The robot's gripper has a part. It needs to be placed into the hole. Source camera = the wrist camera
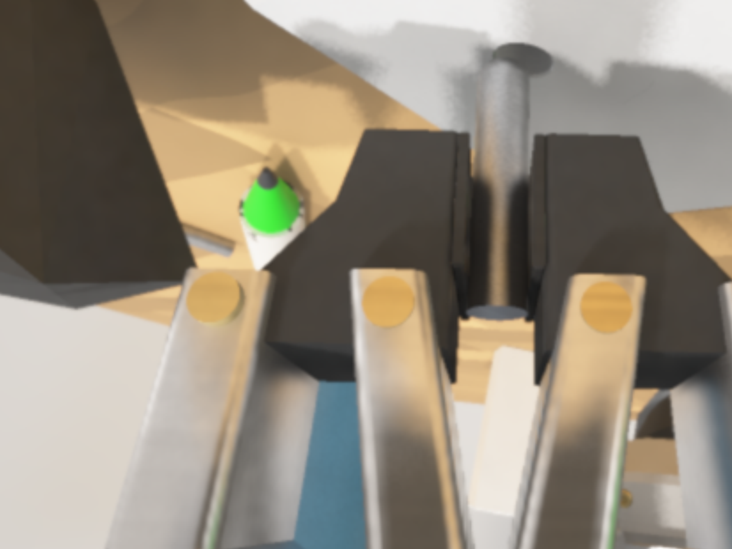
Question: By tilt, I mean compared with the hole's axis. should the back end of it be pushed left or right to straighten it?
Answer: left

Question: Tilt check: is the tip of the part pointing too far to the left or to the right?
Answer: left

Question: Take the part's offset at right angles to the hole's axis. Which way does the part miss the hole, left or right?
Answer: left

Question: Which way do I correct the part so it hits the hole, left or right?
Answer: right

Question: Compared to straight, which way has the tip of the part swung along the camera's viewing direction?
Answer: Away from the camera

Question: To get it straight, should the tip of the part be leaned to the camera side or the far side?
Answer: Lean it 3° to the camera side.

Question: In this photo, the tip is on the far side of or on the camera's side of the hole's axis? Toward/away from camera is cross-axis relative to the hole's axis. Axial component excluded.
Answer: far side
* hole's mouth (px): [523, 60]
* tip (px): [503, 62]
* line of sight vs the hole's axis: 58 deg
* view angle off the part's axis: 56 deg
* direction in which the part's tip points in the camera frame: [0.02, -0.91, 0.42]
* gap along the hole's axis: 0.3 mm
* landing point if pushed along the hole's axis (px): [504, 60]
